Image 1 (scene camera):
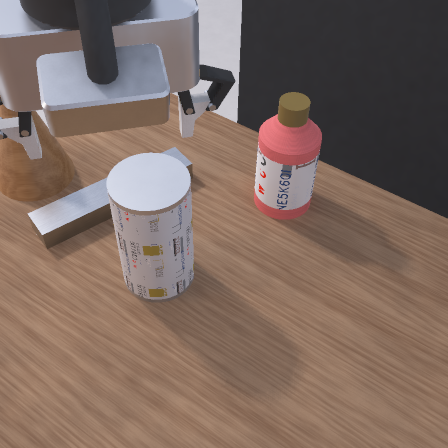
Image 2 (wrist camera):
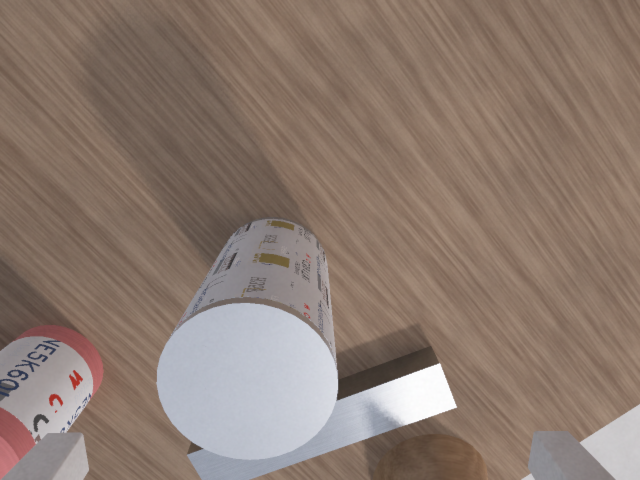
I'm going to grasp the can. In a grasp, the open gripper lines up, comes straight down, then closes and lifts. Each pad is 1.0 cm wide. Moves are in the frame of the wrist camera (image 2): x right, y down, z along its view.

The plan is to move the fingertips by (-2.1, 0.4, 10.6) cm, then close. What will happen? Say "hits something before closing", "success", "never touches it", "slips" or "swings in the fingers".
success

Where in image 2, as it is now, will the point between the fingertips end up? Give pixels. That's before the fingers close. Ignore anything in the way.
(268, 348)

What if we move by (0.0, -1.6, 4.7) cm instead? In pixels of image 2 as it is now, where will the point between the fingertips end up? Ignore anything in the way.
(313, 327)
